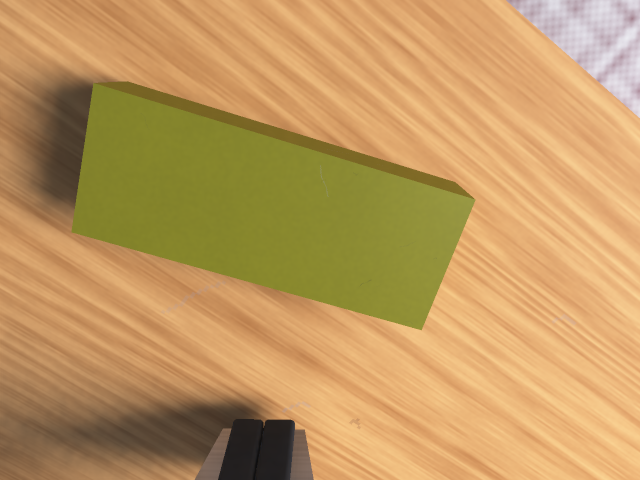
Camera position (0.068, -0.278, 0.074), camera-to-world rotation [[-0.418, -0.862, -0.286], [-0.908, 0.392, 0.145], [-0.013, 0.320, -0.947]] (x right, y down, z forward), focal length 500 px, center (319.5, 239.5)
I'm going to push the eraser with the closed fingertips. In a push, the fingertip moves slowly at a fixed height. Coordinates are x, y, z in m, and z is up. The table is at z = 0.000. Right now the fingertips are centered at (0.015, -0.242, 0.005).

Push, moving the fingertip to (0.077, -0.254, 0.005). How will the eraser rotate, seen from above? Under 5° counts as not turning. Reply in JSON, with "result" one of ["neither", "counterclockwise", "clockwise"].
{"result": "clockwise"}
